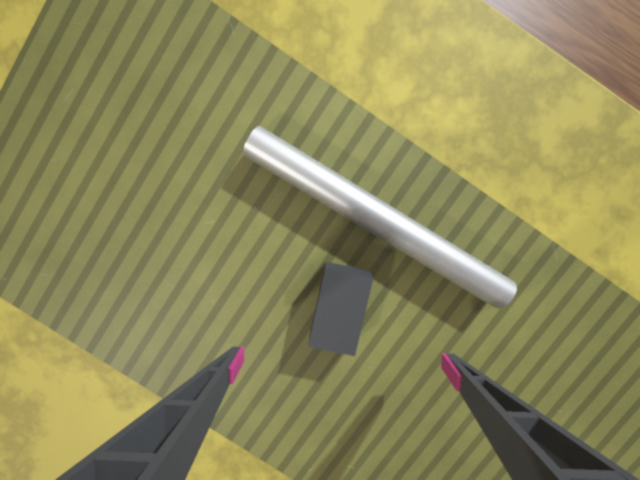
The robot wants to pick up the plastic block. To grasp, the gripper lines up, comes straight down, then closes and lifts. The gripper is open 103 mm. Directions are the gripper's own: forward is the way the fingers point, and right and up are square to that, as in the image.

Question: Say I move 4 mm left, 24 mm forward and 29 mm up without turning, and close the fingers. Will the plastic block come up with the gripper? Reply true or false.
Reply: true

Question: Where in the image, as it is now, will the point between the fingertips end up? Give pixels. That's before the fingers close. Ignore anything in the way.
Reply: [335, 290]

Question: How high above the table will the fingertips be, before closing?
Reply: 7 mm

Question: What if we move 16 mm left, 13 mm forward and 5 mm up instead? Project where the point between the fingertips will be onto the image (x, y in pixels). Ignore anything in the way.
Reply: [313, 336]

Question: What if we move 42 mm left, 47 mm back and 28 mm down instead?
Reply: [240, 477]
